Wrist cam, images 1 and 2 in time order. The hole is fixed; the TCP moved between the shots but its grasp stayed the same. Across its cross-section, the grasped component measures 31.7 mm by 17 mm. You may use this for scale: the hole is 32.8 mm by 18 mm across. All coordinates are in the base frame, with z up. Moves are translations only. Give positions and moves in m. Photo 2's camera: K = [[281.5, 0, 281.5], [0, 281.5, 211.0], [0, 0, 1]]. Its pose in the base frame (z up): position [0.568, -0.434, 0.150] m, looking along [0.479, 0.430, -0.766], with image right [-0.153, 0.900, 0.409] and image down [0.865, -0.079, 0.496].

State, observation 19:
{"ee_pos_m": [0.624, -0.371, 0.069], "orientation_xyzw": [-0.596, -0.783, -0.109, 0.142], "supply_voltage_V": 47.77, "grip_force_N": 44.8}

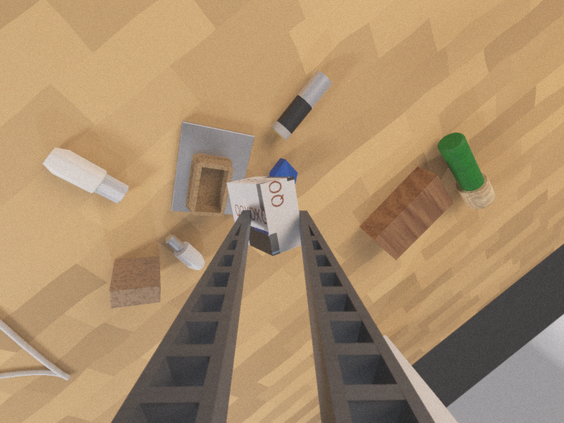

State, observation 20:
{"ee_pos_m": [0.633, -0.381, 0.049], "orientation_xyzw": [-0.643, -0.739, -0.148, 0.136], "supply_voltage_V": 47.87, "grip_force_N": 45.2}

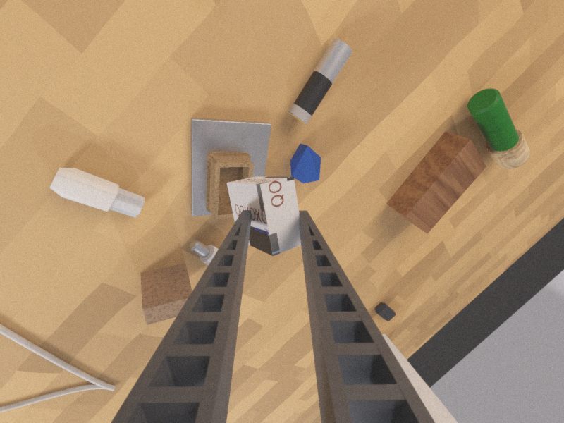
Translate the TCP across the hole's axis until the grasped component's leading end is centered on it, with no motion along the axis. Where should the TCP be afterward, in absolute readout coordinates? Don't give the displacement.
[0.637, -0.381, 0.049]
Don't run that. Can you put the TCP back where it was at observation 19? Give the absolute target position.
[0.624, -0.371, 0.069]
